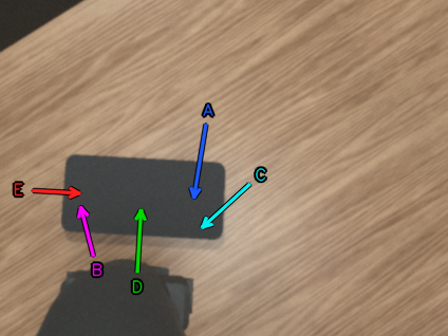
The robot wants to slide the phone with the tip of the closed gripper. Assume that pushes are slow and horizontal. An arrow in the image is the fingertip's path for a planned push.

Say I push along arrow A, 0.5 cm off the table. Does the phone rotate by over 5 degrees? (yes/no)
yes
